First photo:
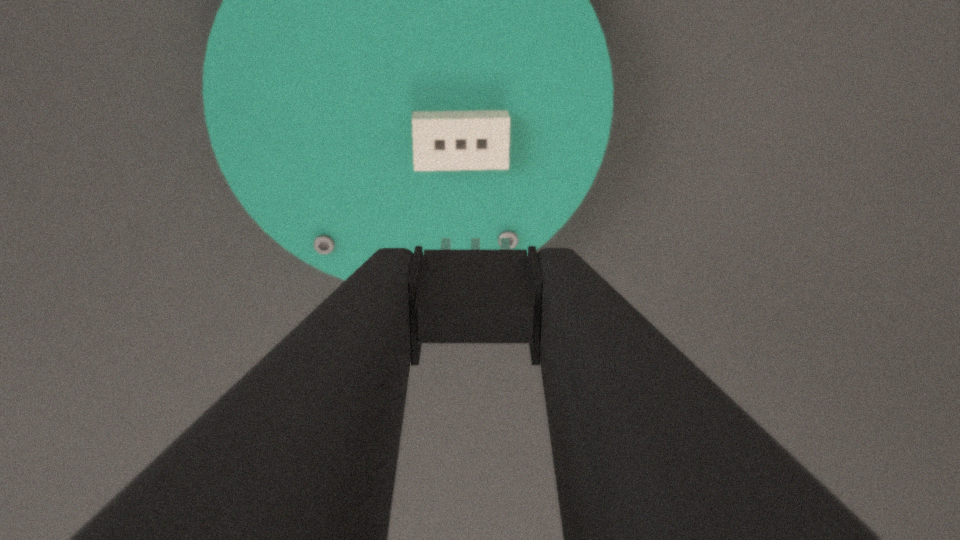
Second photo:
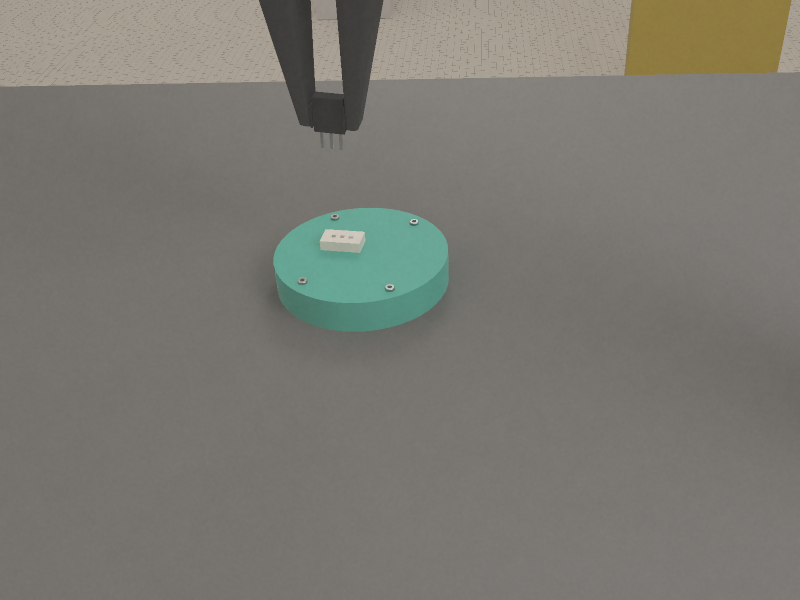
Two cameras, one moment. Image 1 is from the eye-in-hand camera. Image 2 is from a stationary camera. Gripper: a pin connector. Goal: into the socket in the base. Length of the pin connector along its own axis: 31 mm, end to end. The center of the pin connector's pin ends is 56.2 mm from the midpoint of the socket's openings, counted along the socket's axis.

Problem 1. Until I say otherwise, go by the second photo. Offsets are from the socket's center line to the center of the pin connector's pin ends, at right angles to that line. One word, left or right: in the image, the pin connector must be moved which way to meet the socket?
right

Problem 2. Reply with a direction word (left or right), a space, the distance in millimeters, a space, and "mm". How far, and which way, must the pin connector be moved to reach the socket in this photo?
right 0.6 mm

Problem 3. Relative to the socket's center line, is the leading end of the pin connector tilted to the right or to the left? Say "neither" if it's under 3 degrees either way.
neither

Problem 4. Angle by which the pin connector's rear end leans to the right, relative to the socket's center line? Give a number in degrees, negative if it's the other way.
1.6

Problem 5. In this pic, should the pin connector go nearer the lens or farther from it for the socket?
Farther

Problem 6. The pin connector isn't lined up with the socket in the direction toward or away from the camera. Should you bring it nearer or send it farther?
Farther

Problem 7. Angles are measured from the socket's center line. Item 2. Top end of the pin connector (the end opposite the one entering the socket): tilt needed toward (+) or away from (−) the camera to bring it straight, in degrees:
-6.5°

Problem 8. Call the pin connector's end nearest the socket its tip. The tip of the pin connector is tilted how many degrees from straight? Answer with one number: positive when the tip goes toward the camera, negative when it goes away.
-6.5°

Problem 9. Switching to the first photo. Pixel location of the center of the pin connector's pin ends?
(475, 241)

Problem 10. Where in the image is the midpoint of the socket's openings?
(461, 144)

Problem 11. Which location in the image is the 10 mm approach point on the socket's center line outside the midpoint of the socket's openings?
(463, 159)

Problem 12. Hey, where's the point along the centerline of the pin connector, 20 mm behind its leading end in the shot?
(475, 290)

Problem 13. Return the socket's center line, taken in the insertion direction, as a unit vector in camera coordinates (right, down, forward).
[-0.06, -0.48, 0.88]

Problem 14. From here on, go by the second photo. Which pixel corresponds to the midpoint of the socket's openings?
(342, 236)

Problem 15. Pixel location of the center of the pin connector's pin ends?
(332, 148)

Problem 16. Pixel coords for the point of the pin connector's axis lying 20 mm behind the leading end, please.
(329, 115)

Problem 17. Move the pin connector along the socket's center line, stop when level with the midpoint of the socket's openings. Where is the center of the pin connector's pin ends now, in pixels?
(341, 238)

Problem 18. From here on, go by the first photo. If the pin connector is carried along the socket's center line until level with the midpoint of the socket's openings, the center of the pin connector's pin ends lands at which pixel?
(460, 135)

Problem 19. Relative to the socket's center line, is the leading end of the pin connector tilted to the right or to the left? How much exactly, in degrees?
right, 2.8 degrees

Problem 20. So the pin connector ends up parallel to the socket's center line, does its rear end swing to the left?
no
